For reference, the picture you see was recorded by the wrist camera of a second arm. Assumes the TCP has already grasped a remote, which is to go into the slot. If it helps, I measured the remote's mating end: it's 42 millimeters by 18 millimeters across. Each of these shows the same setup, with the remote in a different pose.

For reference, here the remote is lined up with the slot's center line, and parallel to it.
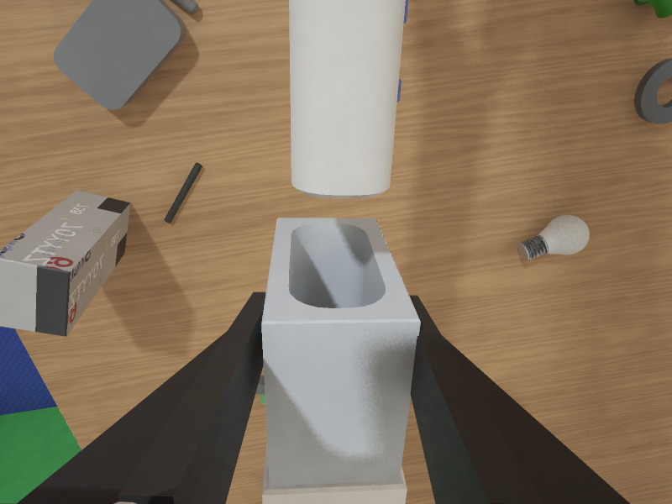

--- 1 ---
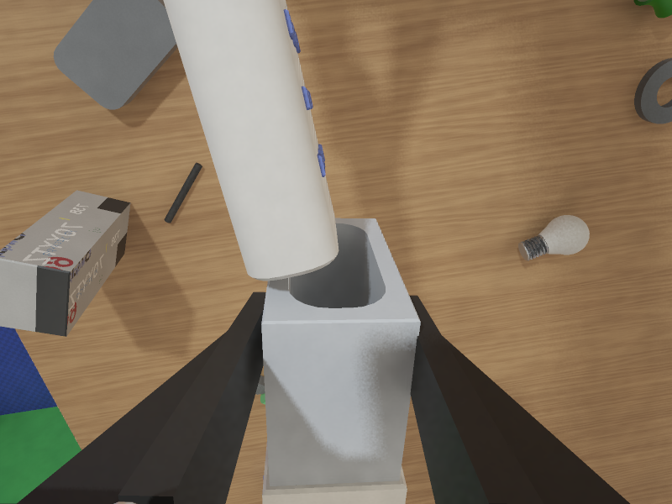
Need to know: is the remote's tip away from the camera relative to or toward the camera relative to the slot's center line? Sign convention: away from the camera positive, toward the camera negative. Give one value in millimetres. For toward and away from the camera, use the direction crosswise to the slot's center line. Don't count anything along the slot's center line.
-2.2

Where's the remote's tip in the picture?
(298, 243)

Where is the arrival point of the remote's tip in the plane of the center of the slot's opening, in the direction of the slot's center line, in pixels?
(298, 261)

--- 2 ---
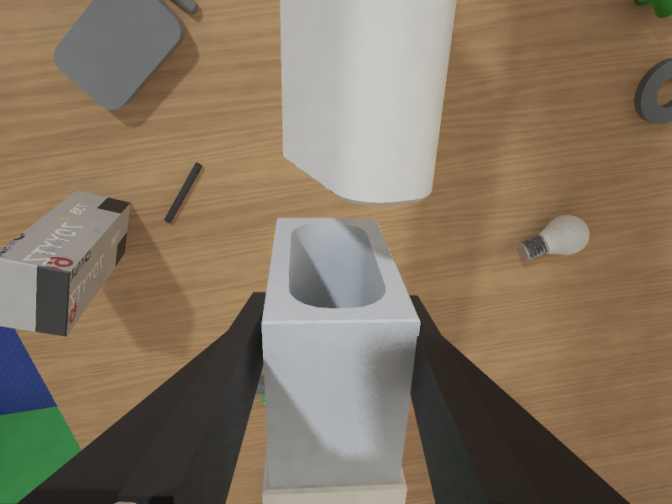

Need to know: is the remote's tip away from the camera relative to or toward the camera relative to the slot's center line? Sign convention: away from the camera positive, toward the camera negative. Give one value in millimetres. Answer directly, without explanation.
-4.6

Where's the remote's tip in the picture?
(347, 173)

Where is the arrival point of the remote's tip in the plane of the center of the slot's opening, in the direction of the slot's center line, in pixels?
(344, 266)

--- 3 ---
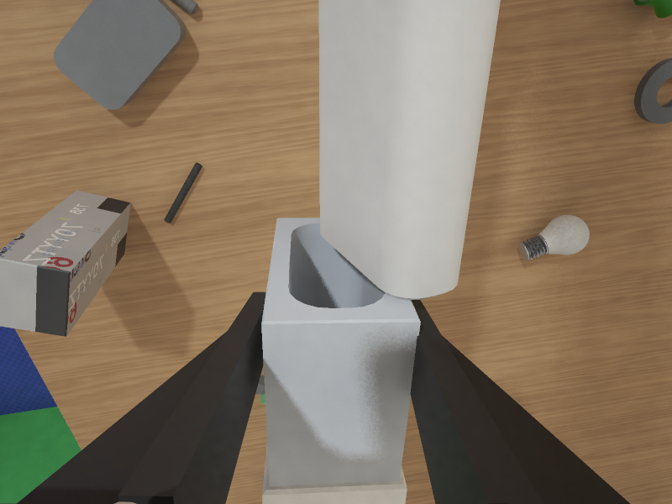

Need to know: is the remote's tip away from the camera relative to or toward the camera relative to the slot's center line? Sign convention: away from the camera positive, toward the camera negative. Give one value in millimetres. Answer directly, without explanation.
1.6

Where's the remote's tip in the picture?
(381, 255)

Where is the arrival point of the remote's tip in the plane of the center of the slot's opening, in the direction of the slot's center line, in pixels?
(381, 257)

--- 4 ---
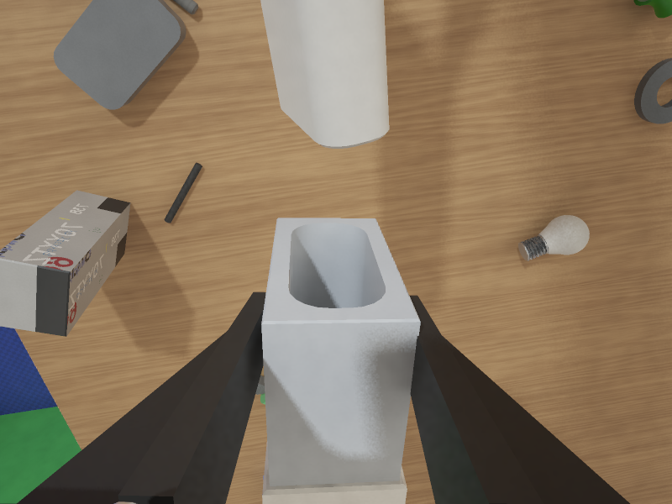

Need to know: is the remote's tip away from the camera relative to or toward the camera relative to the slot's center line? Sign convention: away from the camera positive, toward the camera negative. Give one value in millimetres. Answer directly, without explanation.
24.3

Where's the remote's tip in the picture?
(330, 119)

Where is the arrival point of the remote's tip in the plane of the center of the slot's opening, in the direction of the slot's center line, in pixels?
(327, 219)

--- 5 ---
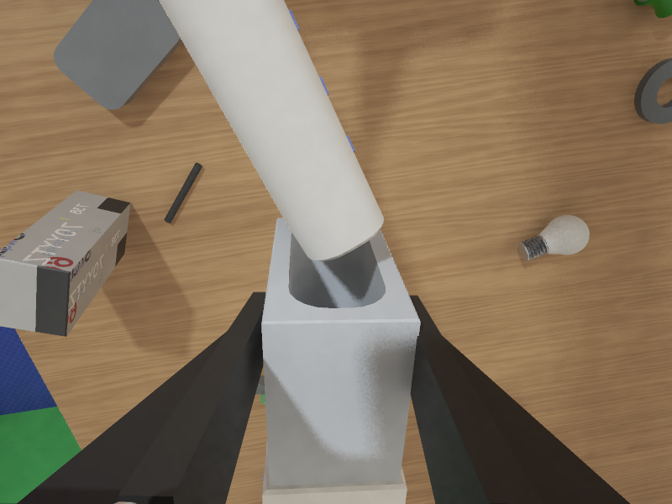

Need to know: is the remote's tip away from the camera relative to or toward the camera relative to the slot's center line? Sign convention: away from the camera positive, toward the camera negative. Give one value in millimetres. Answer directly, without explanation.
6.3

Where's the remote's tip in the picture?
(330, 222)

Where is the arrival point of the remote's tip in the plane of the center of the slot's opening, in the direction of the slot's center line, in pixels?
(329, 246)

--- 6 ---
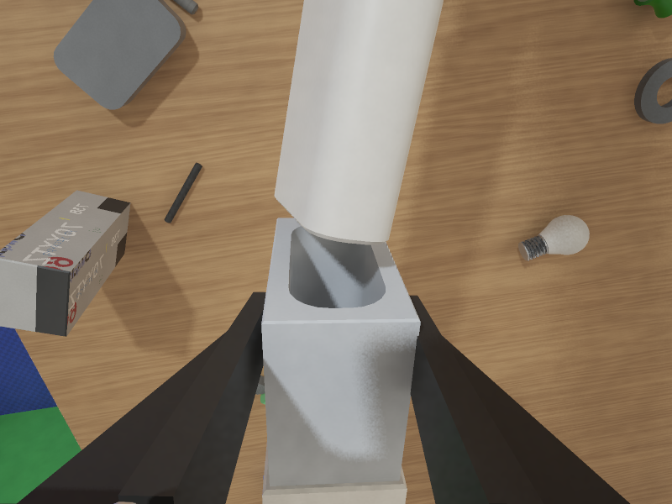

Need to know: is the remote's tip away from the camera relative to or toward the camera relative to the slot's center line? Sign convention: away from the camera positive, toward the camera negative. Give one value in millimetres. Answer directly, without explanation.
1.9

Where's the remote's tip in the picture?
(324, 217)

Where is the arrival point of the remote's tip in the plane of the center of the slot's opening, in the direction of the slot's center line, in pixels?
(323, 253)

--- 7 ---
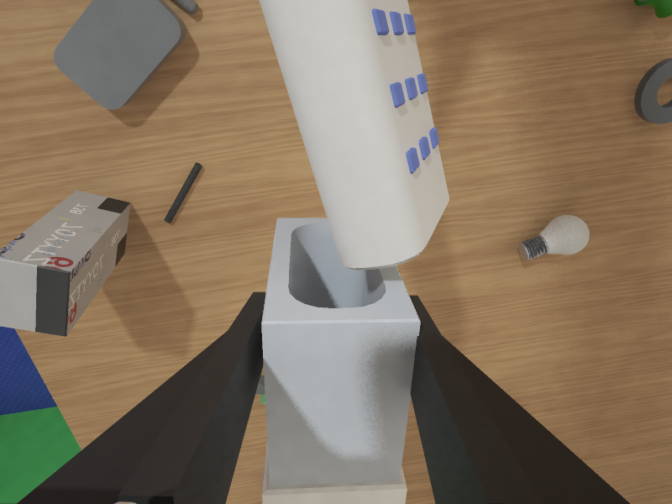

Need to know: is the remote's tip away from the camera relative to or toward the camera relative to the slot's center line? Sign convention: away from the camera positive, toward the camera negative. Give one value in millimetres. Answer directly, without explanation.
2.7

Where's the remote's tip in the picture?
(401, 229)

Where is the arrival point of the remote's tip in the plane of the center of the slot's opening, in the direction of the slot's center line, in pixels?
(398, 256)
